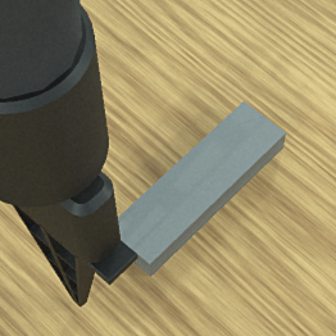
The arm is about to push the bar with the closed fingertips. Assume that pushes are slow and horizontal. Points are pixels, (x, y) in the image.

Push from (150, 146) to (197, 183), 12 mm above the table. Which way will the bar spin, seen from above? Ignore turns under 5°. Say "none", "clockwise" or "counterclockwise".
none
